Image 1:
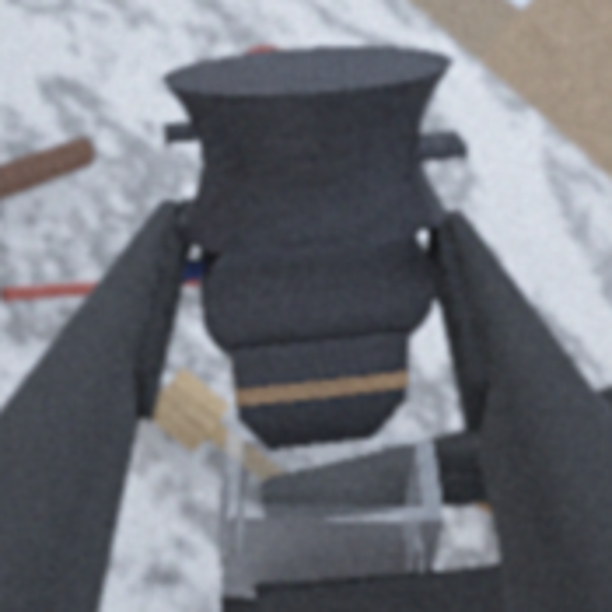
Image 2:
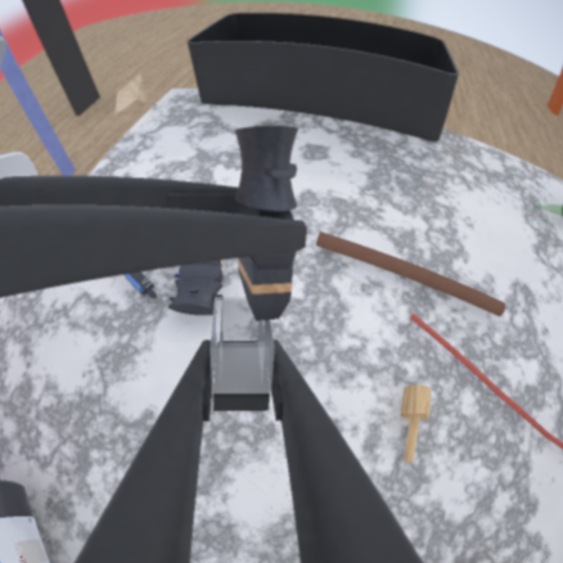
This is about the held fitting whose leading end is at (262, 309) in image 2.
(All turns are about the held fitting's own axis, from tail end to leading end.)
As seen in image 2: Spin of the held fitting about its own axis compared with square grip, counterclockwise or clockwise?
counterclockwise

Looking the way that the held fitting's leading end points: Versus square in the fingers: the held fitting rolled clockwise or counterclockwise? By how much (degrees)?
8° counterclockwise

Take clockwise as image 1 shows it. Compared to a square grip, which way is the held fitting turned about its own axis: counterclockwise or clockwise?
counterclockwise
